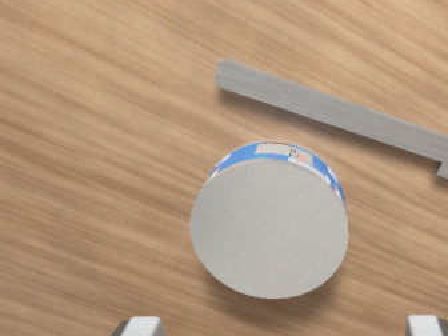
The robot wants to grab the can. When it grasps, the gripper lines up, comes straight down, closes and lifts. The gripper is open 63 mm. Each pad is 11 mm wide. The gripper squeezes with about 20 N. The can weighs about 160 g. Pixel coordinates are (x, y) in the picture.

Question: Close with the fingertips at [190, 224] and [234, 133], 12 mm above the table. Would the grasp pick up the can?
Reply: No
